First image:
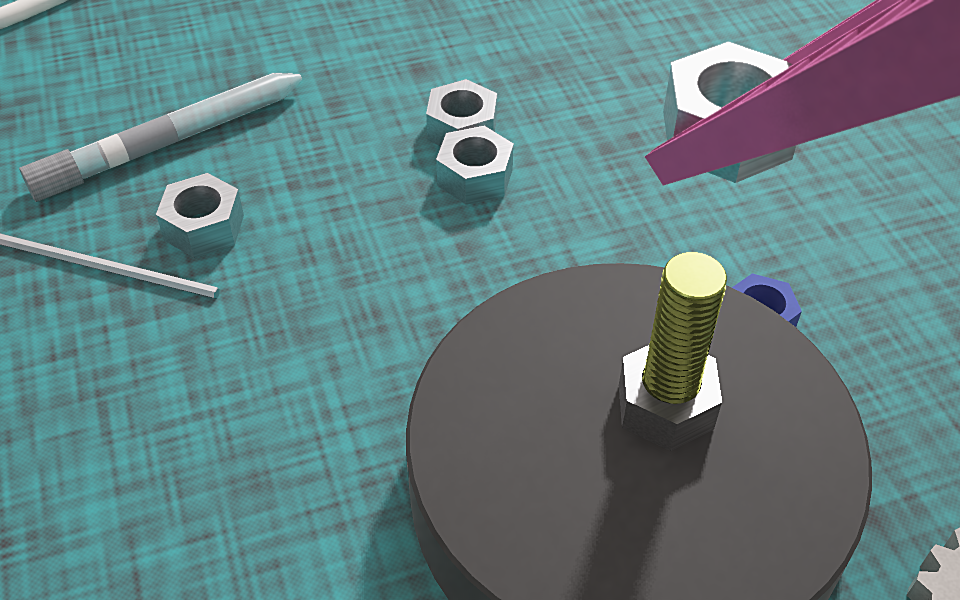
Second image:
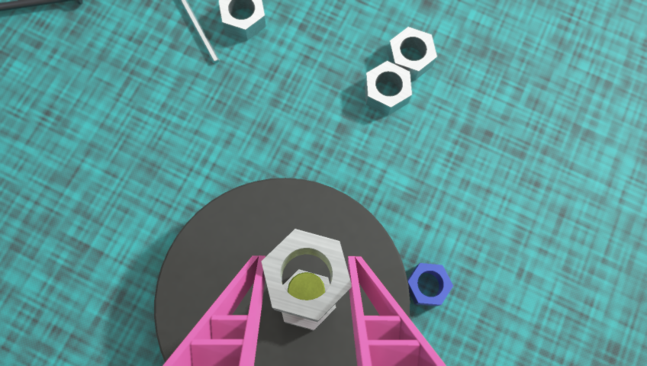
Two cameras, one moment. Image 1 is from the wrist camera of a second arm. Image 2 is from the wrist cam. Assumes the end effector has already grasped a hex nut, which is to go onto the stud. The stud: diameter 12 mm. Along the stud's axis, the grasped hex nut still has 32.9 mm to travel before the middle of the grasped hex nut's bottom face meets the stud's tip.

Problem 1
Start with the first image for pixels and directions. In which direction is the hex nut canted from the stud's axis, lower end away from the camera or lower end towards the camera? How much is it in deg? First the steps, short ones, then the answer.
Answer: If it were straight, the hex nut would be seen about 50° from end-on
It's seen about 50° from end-on
Its rear end leans 50 - 50 = 0°
So: 0 degrees
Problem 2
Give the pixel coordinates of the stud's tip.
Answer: [695, 274]
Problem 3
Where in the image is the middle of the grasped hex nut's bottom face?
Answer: [726, 136]
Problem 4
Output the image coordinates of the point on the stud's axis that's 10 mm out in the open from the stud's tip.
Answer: [704, 236]
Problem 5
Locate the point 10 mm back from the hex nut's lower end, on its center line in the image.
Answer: [737, 86]
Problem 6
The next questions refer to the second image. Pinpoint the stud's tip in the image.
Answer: [306, 290]
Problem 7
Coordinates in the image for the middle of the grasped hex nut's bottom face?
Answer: [306, 278]
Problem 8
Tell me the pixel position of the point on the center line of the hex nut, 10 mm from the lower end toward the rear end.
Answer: [306, 273]
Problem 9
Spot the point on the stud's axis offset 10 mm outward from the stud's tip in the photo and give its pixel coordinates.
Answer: [306, 287]
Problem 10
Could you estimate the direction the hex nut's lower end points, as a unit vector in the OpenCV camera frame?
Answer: [-0.03, 0.27, 0.96]
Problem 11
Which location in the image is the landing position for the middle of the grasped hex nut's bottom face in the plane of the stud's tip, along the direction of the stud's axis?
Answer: [306, 290]
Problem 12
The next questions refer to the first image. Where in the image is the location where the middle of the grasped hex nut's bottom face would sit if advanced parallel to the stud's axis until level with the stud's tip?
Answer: [695, 273]
